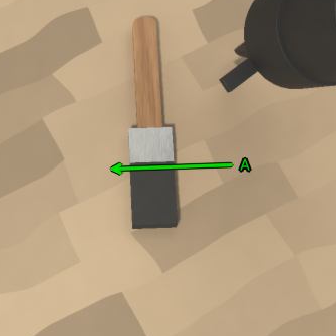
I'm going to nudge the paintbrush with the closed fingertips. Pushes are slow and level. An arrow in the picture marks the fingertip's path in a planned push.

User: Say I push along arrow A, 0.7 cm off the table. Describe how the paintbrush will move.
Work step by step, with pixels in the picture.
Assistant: The push goes from (230, 165) to (112, 168).
In the picture, it goes mostly left.
The center of mass is at (149, 129).
The push's line passes below the center of mass.
Pushing left, below the center of mass, turns it clockwise.
Answer: It slides, and turns clockwise by about 30° (seen from above).
